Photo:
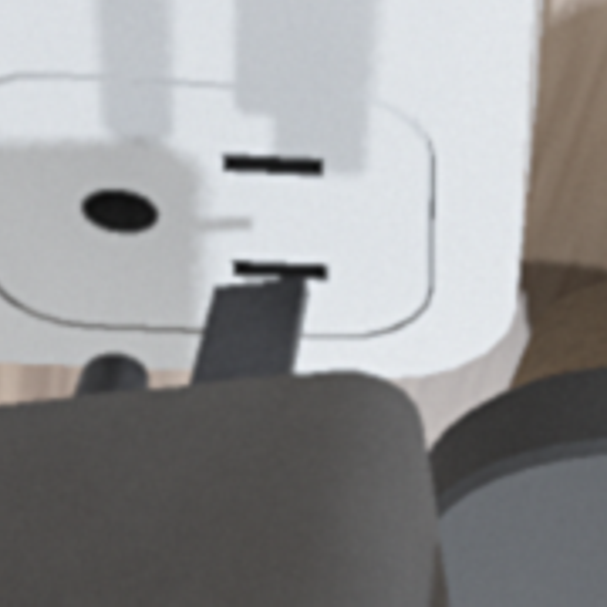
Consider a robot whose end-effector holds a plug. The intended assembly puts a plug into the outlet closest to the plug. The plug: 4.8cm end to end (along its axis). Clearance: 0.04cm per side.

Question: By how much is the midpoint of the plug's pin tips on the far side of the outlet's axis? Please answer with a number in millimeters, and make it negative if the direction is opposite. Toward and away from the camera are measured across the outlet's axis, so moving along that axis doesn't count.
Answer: 5
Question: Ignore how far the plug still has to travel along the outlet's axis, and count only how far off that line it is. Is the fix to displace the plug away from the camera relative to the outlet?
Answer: No
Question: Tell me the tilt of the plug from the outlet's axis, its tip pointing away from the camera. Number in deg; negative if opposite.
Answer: 18.0
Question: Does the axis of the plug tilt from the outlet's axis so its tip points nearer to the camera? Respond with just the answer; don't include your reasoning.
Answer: No
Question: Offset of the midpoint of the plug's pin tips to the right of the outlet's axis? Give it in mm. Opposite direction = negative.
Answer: 2
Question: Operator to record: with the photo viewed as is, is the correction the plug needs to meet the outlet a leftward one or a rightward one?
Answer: Leftward
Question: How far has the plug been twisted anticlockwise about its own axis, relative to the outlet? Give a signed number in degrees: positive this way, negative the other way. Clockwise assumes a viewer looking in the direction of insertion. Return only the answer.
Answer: 8.4
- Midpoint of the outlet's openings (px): (204, 215)
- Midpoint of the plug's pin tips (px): (202, 365)
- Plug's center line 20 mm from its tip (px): (148, 578)
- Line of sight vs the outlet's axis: 54.6°
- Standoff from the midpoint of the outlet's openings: 9 mm
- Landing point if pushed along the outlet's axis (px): (226, 257)
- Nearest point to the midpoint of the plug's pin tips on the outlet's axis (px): (178, 324)
